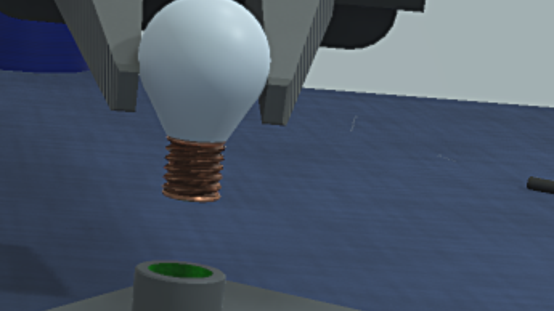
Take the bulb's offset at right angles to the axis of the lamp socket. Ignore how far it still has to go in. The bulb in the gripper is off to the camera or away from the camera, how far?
To the camera, 5 mm.
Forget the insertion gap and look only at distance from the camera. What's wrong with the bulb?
Too close to the camera.
